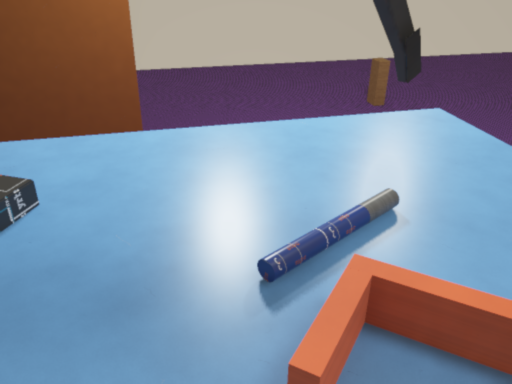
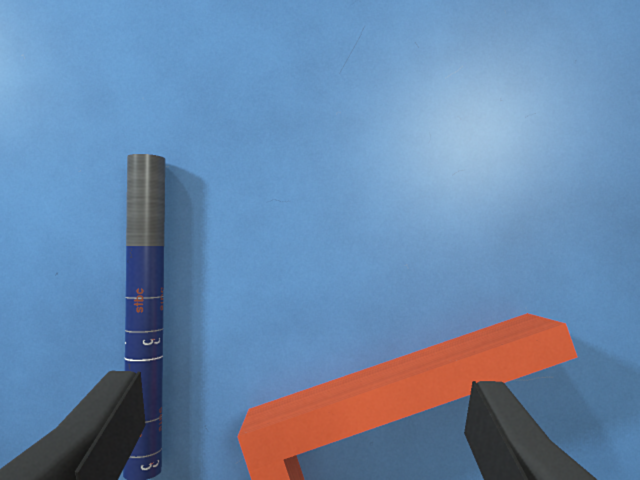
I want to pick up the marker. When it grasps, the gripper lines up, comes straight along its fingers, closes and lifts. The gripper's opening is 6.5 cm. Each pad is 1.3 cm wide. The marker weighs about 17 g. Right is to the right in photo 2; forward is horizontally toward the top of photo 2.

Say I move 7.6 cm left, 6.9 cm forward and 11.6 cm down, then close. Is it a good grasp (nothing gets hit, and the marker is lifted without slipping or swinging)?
Yes

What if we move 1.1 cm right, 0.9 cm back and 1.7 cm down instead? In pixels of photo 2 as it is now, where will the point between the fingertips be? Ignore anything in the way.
(355, 417)

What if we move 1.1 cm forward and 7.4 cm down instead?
(308, 308)

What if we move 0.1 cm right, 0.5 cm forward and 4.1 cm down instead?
(312, 340)

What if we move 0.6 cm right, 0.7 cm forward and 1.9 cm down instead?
(334, 346)

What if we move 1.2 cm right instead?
(367, 401)

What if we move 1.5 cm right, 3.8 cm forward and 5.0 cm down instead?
(356, 229)

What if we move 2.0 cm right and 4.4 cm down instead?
(375, 355)
